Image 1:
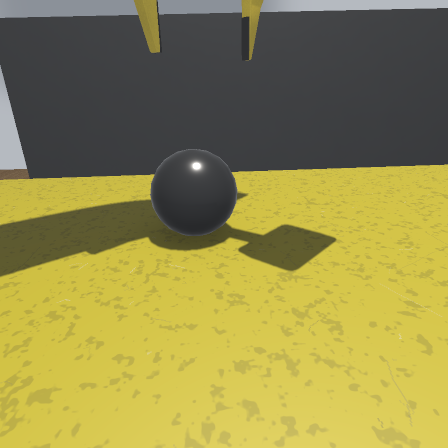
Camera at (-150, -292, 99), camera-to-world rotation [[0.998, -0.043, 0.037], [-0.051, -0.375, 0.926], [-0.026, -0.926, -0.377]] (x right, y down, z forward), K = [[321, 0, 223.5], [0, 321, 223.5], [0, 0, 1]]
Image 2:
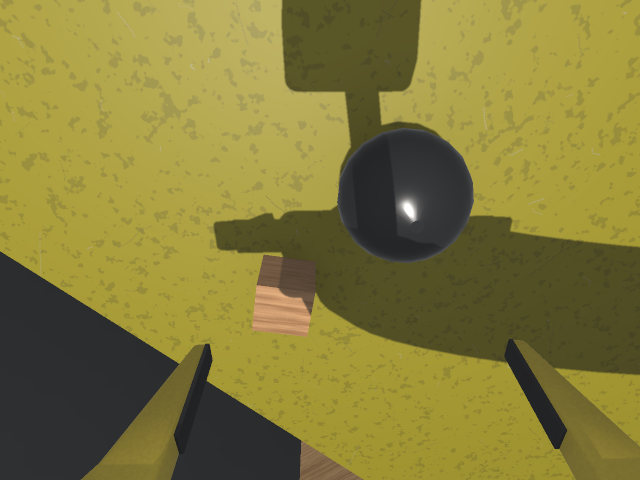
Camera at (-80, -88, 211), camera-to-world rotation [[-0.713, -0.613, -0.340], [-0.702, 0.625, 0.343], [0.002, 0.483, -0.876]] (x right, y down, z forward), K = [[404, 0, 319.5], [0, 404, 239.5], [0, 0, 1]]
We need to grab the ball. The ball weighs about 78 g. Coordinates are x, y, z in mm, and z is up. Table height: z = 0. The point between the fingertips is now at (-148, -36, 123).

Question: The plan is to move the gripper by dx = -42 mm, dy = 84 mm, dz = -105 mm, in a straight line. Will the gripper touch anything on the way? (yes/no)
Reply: no

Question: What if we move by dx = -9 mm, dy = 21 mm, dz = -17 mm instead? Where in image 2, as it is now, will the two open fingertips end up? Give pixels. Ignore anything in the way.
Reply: (205, 362) and (449, 358)

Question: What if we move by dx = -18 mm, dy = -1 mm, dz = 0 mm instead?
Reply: (260, 381) and (540, 377)

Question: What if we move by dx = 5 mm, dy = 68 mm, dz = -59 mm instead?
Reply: (144, 331) and (325, 328)
